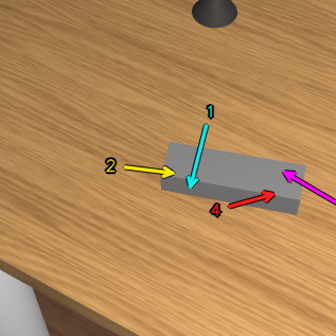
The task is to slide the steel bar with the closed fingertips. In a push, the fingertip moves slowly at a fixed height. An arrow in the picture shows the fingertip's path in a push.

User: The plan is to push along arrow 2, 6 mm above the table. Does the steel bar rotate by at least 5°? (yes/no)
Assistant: no
